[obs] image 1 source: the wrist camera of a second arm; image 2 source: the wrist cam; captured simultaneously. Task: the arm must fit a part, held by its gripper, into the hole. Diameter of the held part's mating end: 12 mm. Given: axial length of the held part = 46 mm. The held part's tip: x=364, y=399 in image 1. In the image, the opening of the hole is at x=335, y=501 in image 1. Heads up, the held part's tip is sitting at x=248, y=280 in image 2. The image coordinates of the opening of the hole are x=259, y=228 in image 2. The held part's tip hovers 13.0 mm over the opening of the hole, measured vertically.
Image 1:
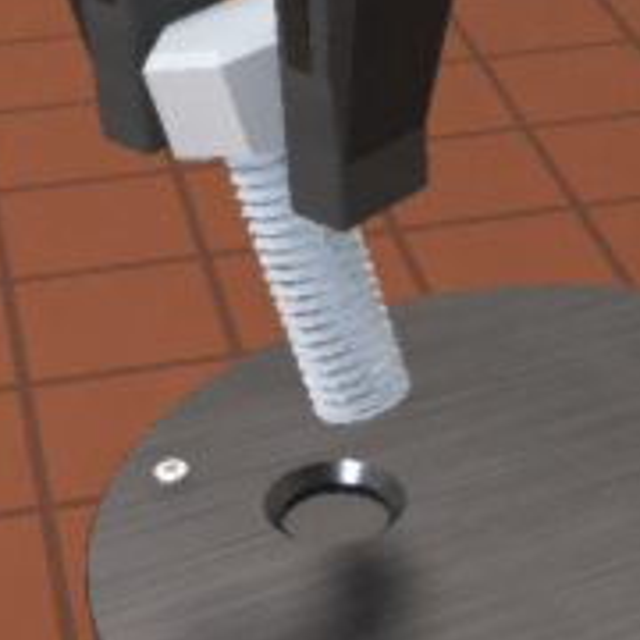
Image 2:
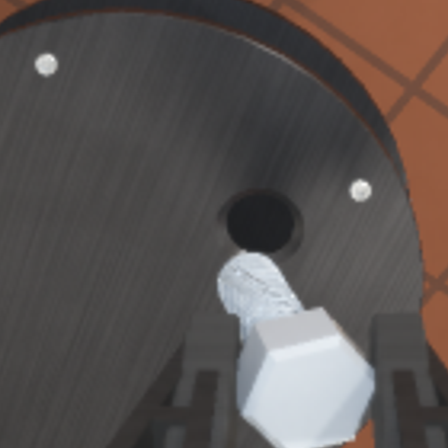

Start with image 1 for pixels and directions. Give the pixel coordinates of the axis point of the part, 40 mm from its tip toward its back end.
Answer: x=249, y=73
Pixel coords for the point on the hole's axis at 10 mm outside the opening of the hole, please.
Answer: x=330, y=432
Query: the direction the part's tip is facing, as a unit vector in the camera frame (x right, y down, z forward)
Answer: [0.26, 0.78, 0.57]
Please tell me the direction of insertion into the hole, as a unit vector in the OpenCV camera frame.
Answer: [0.00, 0.75, 0.66]
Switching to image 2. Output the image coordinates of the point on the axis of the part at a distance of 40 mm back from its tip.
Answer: x=304, y=383
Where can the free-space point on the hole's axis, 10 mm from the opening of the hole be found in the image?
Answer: x=257, y=252
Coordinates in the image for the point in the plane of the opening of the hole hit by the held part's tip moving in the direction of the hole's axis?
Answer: x=251, y=248
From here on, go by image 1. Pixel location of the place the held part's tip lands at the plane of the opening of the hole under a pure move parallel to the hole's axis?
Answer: x=369, y=490
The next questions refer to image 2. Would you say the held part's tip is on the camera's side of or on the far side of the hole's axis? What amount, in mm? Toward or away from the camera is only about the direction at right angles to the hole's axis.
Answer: far side, 4.5 mm
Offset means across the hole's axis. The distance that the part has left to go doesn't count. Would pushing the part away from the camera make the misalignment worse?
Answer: Yes
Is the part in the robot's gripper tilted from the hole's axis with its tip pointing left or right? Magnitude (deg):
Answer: left, 14 deg
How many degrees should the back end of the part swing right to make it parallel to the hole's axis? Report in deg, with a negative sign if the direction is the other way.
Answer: -14
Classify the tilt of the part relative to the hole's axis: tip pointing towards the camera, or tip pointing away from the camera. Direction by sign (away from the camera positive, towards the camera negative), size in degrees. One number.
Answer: 7
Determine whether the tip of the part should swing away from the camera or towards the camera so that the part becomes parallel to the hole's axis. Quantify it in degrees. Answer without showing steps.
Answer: towards, 7 deg
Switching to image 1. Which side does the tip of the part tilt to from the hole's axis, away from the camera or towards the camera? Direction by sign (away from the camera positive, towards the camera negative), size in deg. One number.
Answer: -7
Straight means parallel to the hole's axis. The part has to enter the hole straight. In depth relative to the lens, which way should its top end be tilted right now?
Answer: Toward the lens
